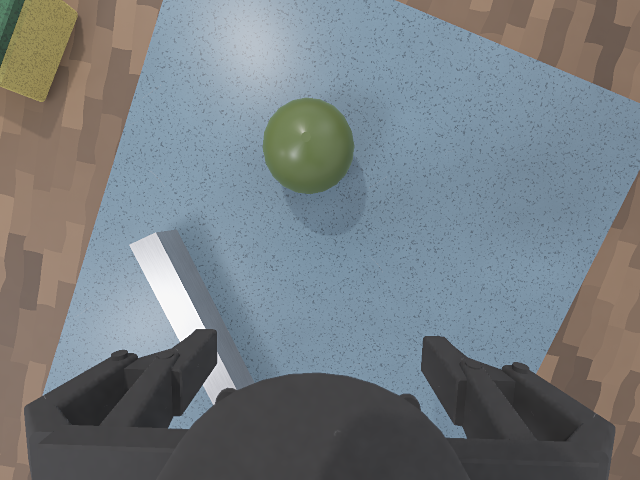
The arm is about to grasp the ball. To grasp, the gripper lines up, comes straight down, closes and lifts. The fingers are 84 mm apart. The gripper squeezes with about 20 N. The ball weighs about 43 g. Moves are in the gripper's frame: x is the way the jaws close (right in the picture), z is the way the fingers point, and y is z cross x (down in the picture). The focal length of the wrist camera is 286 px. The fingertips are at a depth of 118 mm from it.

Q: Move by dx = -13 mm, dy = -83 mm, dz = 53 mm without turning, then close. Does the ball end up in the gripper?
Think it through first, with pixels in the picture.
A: Open fingertips: (227, 161) and (376, 165)
Their height above the table: 29 mm
Way in: clear.
The fingers overlap it by 22 mm from their tips.
Width at the pads: 50 mm
Once gripped, the pads press on it about 15° from head-on.
Weight: about 43 g
Center of mass: (308, 148), 9 mm horizontally from the middle of where it's gripped
The pads can hold that.
Answer: Yes

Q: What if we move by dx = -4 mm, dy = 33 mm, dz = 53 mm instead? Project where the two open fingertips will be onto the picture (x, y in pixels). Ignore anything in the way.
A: (243, 356) and (381, 360)

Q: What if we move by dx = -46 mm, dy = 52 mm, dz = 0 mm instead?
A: (112, 459) and (305, 465)
